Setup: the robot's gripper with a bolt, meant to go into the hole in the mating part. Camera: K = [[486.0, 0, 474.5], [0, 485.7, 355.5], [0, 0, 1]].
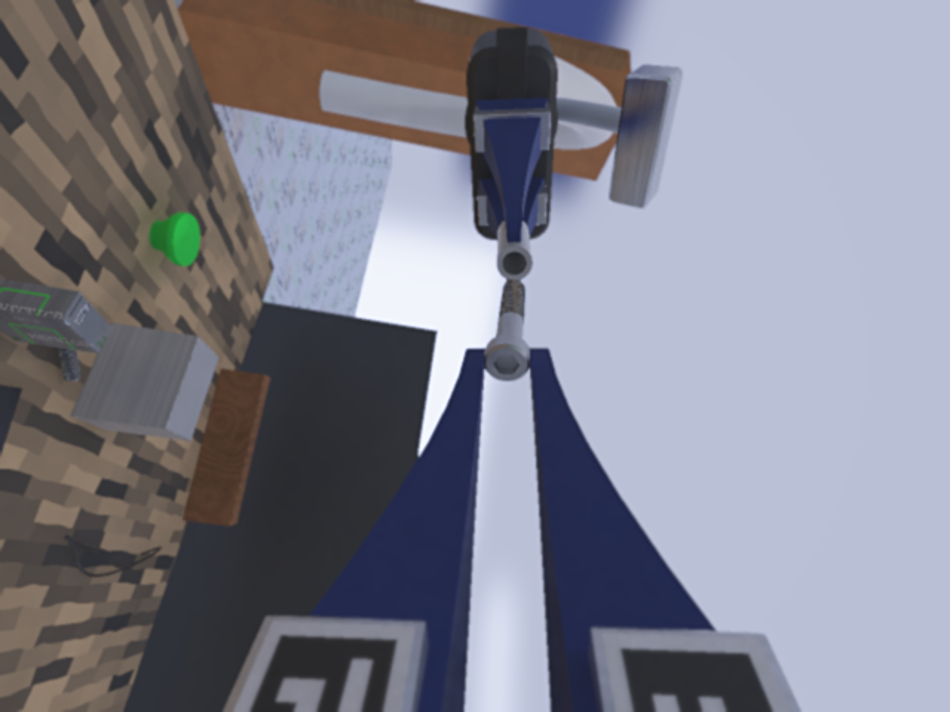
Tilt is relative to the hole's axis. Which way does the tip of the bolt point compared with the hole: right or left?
Right
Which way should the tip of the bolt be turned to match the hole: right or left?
Left
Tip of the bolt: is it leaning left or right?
Right.
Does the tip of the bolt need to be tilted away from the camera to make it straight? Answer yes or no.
yes
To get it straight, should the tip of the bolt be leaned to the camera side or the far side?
Lean it 5° to the far side.
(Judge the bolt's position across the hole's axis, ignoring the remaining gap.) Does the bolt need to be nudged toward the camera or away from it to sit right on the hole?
Toward it
